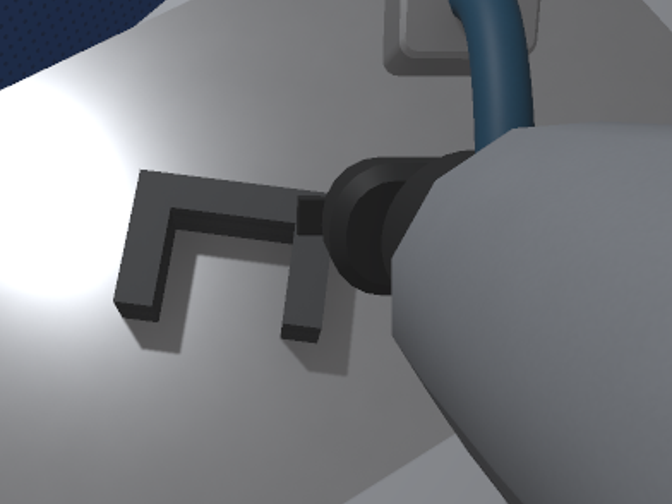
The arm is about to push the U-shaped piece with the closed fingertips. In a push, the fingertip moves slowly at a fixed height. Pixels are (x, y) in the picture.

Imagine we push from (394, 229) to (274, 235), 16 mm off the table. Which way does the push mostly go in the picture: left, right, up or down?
left

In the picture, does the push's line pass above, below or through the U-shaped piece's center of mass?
Through it

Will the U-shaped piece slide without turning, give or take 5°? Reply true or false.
true
